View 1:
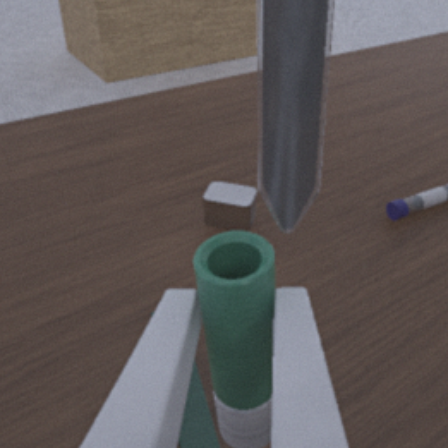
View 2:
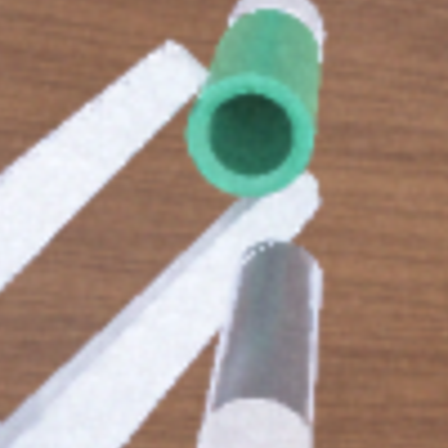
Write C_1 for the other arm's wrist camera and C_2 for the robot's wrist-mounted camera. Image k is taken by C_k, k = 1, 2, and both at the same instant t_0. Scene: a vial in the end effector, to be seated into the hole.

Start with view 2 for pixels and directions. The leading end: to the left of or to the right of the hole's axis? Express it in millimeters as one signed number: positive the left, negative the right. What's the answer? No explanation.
-6.5

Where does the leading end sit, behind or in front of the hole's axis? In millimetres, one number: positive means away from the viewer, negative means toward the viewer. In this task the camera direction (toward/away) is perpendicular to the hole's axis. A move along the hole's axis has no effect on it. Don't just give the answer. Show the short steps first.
View 2: leading end at [281, 246], hole at [250, 138]
View 1: leading end at [287, 228], hole at [234, 255]
Let g be the gap along the axis, d the offset away from view 2's camera, and s the offset to the right in view 2
s ≈ 6.5 mm
In view 2 it looks 12.3 mm out along the axis: 0.3 g + 0.95 d - 0.06 s = 12.3
In view 1 it looks 3.9 mm out along the axis: 0.75 g - 0.59 d + 0.3 s = 3.9
Solving: g = 10.5 mm, d = 10.0 mm
Answer: 10.0
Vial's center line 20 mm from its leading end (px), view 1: [290, 135]
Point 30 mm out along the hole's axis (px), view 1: [221, 124]
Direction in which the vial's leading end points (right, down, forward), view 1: [-0.02, 0.80, 0.60]
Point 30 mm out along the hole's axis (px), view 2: [230, 218]
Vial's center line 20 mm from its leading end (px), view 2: [271, 320]
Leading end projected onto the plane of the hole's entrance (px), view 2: [285, 217]
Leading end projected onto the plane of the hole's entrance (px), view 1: [287, 269]
